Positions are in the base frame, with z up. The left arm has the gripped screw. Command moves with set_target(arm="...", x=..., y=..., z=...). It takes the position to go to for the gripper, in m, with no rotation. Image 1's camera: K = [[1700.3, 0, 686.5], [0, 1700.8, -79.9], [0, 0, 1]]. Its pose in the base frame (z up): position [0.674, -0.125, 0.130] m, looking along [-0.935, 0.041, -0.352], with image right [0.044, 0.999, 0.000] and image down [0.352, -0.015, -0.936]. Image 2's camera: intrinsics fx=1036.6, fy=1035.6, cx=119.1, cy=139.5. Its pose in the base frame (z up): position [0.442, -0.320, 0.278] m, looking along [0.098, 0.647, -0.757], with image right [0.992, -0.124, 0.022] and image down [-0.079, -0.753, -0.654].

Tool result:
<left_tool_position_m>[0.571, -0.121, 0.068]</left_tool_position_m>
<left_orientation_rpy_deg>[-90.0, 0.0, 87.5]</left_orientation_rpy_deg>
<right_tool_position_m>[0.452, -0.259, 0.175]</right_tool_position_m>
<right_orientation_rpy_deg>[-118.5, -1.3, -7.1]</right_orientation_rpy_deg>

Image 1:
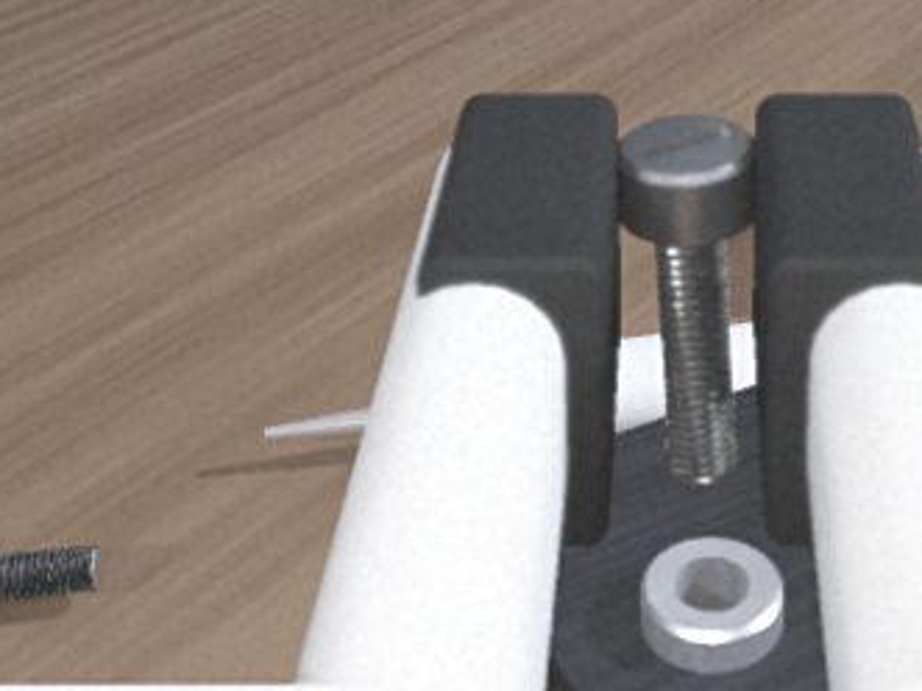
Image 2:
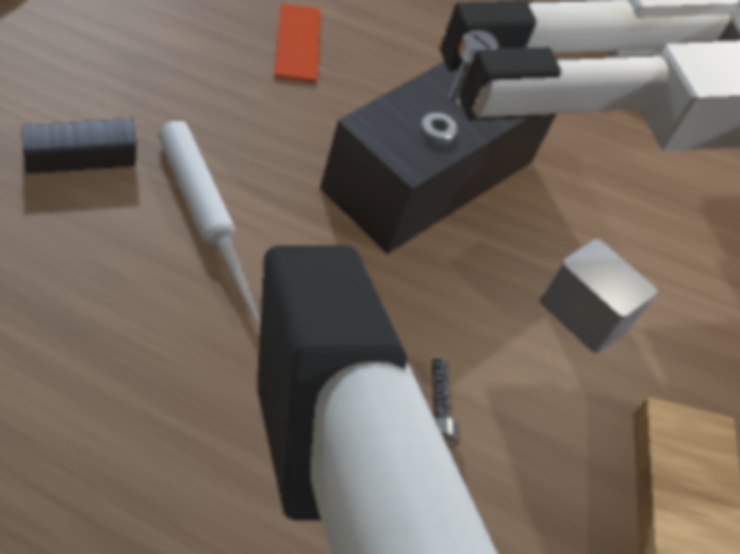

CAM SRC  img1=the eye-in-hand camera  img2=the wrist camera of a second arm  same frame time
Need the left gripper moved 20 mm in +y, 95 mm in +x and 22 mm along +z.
set_target(arm="left", x=0.666, y=-0.101, z=0.090)

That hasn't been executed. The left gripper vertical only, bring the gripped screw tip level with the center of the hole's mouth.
set_target(arm="left", x=0.571, y=-0.121, z=0.056)

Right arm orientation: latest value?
[-118.5, -1.3, -7.1]
